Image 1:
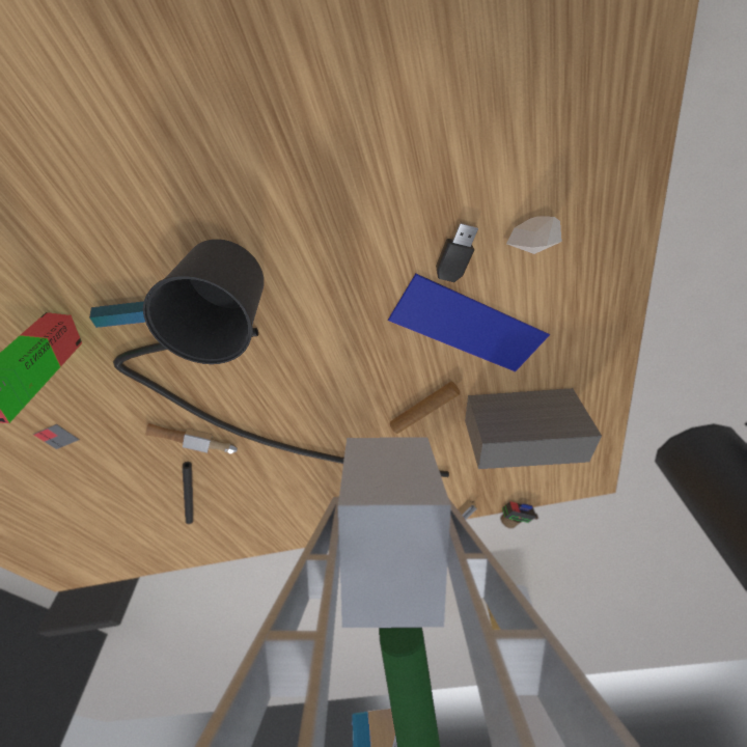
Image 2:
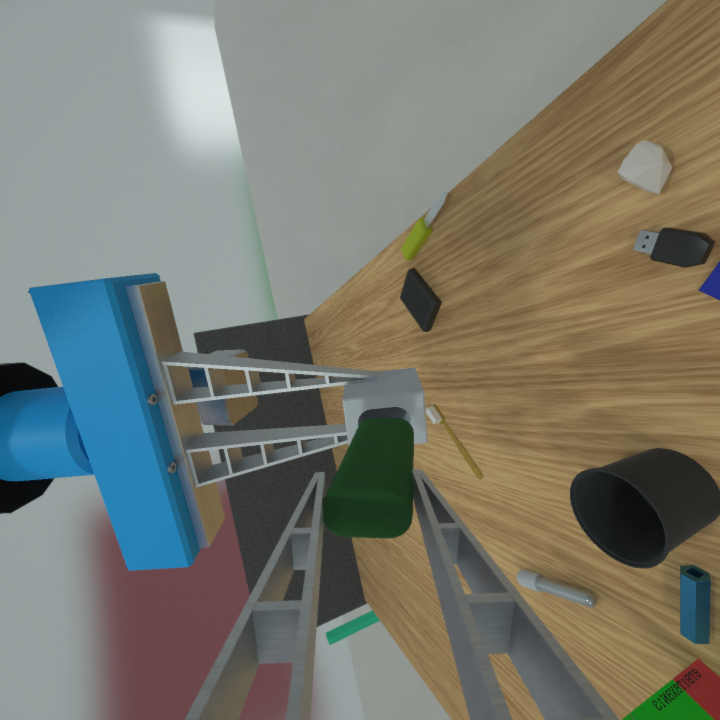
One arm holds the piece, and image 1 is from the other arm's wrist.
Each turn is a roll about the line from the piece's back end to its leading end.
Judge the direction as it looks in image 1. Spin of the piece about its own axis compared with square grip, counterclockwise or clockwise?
Clockwise
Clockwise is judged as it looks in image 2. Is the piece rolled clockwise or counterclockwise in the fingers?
Counterclockwise
